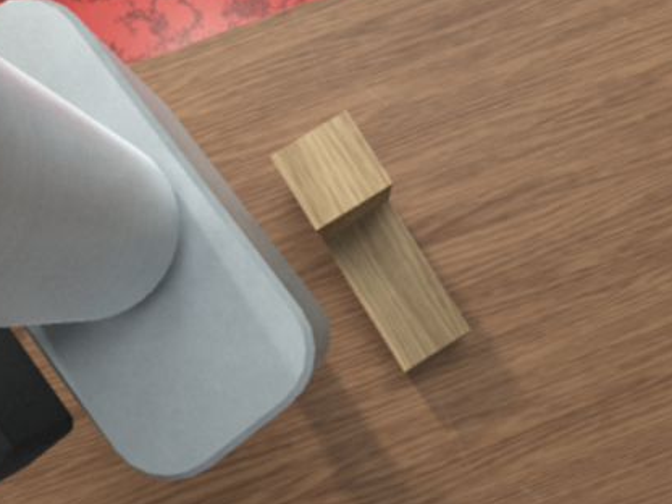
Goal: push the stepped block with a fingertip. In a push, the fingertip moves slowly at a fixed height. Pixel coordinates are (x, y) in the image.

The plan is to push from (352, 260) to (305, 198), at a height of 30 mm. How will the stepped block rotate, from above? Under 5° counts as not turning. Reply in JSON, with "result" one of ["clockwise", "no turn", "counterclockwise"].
{"result": "clockwise"}
